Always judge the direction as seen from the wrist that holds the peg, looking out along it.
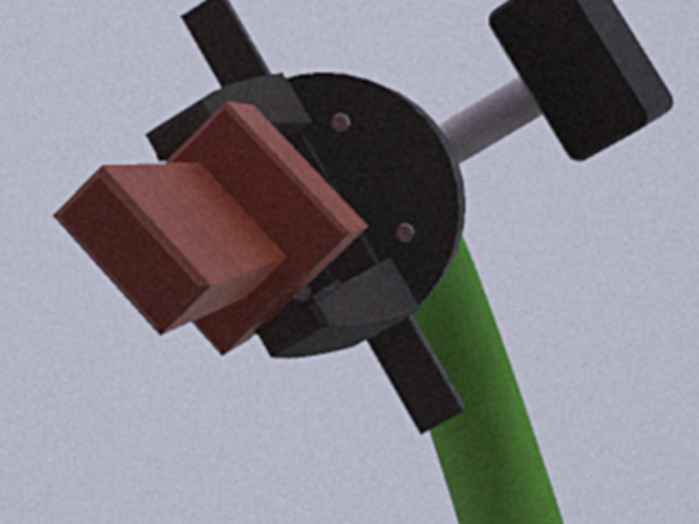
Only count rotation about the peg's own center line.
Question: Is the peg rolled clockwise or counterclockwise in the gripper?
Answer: Clockwise
